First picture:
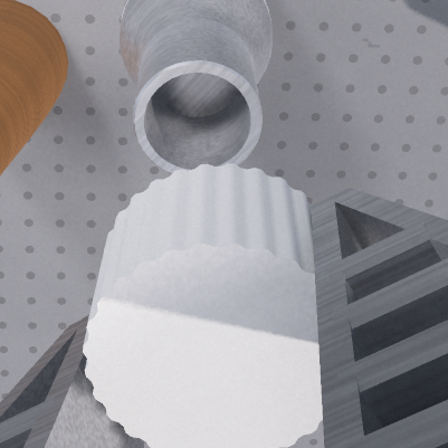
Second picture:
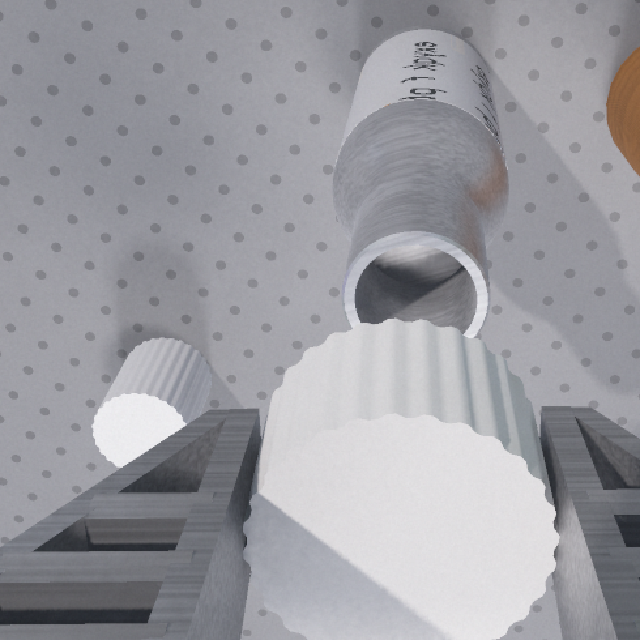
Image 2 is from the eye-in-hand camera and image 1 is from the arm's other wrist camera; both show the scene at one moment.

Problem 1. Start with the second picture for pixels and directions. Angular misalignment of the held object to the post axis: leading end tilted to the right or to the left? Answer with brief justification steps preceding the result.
Leading end at (400, 436)
10 mm back along its center line: (400, 517)
If it were straight, that would be at (395, 517)
The difference has a component of 5.1 px to the right
At about 12.77 px/mm, that's 5.1 / 12.77 = 0.4 mm
Its rear end leans asin(0.4 / 10) = 2° that way, so its leading end points to the left
Answer: left

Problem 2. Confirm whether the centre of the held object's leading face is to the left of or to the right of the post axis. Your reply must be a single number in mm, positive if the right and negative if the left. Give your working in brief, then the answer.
Leading end at (400, 436), post at (415, 300)
Gap along the axis ≈ 29.3 mm
Pushed straight on, it lands at (409, 278)
Its miss has a component of 7.1 px to the left
Scale that way ≈ 8.48 px/mm
Offset = 7.1 / 8.48 = 0.8 mm
Answer: -0.8

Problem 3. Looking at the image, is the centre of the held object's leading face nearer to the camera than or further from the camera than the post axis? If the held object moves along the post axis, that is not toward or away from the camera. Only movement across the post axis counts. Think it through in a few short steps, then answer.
The second picture: leading end at (400, 436), post at (415, 300)
The first picture: leading end at (220, 265), post at (197, 122)
Let g be the gap along the axis, d the offset away from the second picture's camera, and s the offset to the right in the second picture
s ≈ -0.8 mm
In the second picture it looks 11.9 mm out along the axis: 0.49 g + 0.87 d + 0.01 s = 11.9
In the first picture it looks 14.7 mm out along the axis: 0.43 g - 0.8 d + 0.41 s = 14.7
Solving: g = 29.5 mm, d = -2.9 mm
Answer: nearer
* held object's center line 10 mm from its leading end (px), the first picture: (219, 334)
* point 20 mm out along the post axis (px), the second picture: (411, 401)
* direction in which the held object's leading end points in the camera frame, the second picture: [-0.01, -0.34, 0.94]
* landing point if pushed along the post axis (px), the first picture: (213, 136)
